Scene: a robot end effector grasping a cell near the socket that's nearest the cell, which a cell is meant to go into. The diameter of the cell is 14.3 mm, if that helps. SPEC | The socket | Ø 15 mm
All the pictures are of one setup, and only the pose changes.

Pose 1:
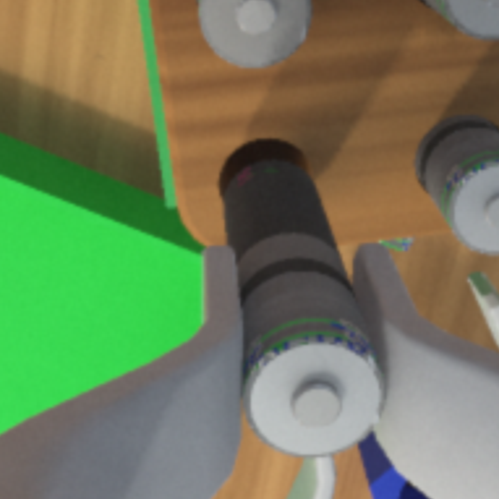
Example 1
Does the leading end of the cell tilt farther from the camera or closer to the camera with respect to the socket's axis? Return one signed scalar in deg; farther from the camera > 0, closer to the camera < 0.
0
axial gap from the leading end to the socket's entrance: 8.5 mm

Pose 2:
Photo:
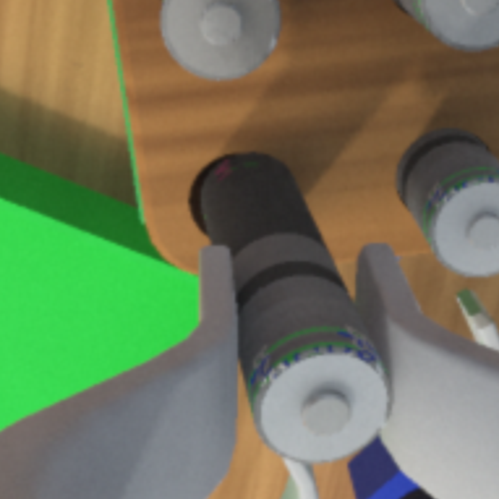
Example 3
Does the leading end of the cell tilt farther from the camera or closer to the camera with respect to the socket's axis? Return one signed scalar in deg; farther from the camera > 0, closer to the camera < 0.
-4
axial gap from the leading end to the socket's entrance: 0.8 mm

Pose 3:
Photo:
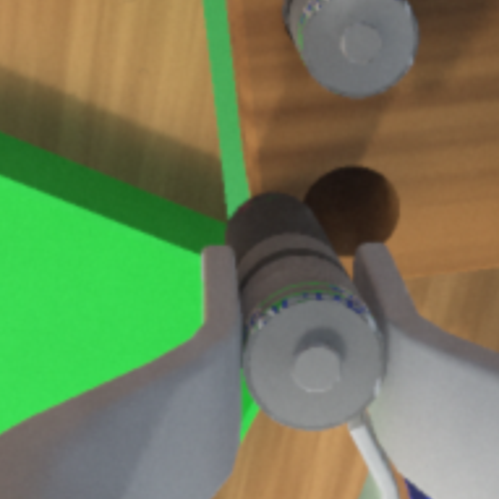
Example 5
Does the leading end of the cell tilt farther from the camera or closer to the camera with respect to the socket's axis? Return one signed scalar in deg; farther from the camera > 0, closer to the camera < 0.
10
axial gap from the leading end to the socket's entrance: 1.3 mm

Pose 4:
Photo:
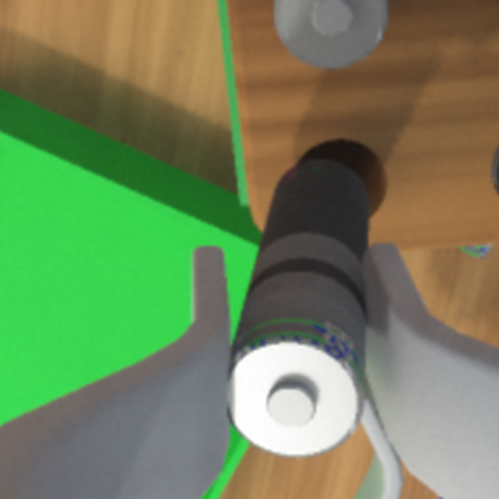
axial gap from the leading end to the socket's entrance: 7.8 mm

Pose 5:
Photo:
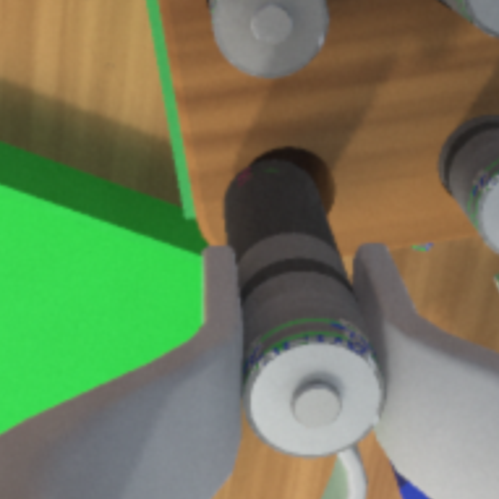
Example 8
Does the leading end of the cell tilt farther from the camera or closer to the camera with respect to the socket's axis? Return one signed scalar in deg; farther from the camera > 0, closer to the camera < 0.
0
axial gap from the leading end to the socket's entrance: 4.7 mm

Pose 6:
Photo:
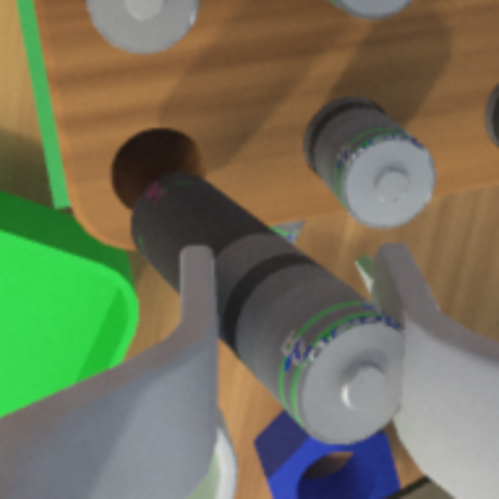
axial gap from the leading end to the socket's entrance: 12.4 mm

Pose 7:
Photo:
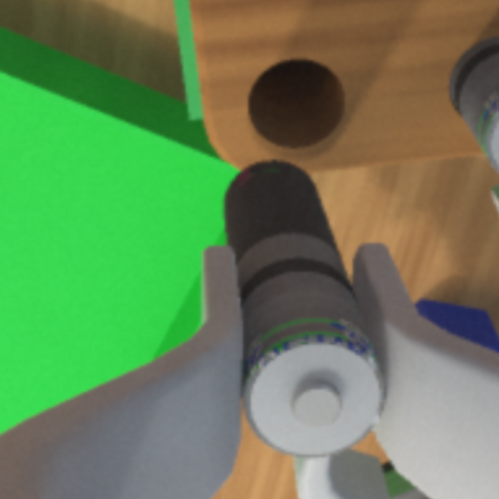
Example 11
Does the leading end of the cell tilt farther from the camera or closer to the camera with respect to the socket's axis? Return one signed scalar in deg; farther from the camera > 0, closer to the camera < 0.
7
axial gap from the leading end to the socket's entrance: 10.9 mm

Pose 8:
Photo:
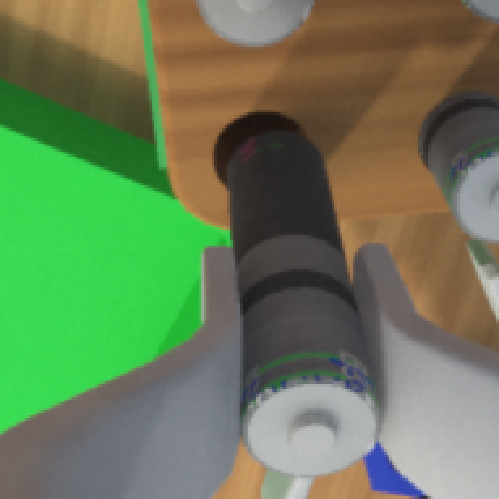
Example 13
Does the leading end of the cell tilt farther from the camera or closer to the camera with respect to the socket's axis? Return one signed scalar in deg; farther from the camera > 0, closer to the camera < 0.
-5
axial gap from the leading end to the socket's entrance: 4.6 mm
